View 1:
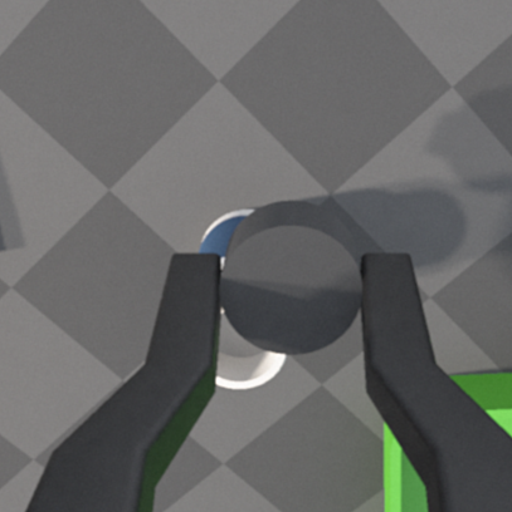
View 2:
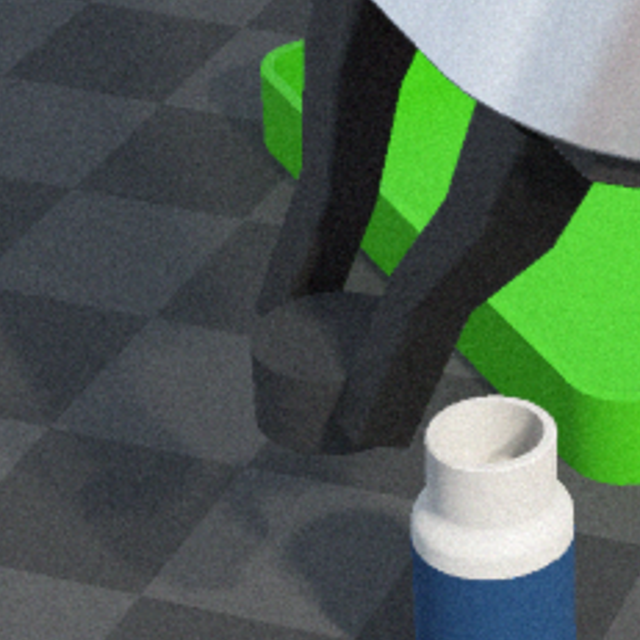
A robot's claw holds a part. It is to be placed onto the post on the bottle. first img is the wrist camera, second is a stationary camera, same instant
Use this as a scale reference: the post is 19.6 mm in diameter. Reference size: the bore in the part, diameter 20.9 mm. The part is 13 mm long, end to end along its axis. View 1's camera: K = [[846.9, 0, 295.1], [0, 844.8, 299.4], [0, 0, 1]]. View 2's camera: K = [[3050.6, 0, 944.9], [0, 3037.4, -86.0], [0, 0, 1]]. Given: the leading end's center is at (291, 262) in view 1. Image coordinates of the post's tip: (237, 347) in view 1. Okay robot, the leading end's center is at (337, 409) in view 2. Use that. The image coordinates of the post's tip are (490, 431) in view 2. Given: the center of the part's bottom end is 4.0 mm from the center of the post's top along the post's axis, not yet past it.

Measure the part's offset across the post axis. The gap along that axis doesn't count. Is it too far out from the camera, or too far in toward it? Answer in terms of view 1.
Too far in toward the camera, 21 mm.
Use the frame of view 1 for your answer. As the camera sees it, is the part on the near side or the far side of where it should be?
the near side
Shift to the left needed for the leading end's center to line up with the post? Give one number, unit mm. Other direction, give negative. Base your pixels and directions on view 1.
+9
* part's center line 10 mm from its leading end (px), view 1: (291, 285)
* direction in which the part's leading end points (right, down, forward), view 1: [0.00, -0.43, 0.90]
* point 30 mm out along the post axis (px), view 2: (486, 260)
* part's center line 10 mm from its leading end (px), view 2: (335, 352)
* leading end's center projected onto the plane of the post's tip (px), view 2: (339, 431)
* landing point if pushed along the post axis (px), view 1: (291, 254)
